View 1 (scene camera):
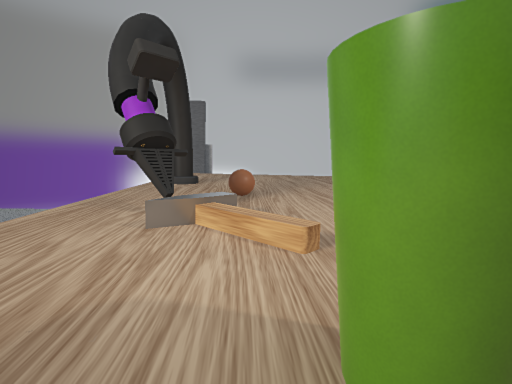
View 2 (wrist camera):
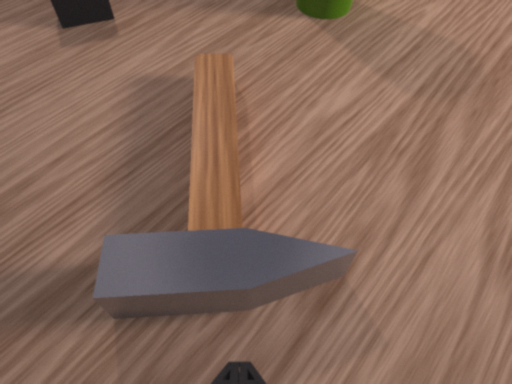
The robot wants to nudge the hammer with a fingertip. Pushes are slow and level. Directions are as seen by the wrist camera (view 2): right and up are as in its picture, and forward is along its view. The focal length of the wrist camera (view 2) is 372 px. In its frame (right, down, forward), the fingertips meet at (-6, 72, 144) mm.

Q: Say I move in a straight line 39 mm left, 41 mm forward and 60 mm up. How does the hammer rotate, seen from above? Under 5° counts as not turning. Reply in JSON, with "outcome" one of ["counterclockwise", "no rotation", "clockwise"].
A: {"outcome": "clockwise"}
